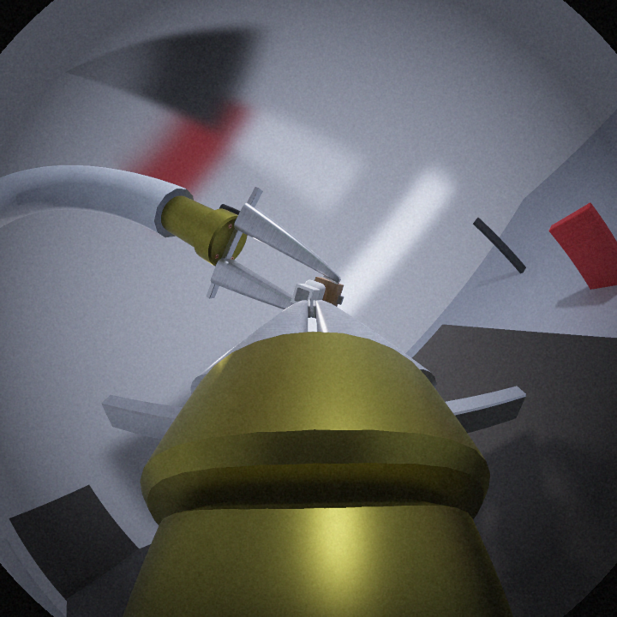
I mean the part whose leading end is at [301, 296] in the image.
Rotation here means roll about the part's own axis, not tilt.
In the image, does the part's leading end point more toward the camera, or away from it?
toward
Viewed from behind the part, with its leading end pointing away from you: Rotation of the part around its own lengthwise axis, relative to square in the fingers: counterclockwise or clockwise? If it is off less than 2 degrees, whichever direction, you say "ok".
clockwise
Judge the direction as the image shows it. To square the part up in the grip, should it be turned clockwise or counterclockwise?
clockwise
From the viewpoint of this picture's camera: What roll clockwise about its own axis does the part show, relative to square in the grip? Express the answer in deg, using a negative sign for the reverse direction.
-10.5
